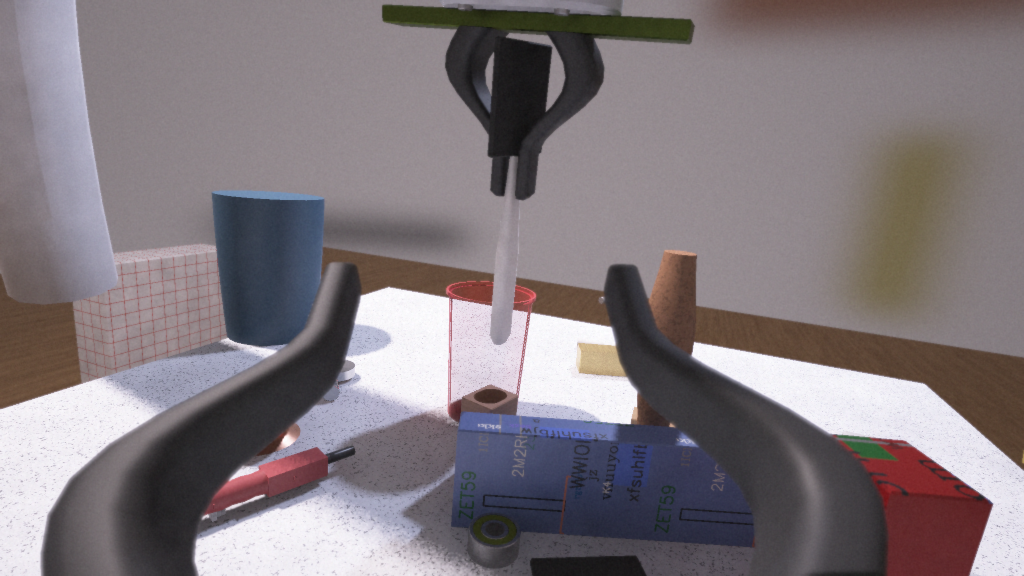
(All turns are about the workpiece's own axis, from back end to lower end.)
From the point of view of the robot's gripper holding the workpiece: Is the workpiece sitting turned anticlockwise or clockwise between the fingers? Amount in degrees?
clockwise, 17°

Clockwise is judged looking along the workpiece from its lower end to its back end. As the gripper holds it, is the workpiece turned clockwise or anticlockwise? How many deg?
anticlockwise, 17°
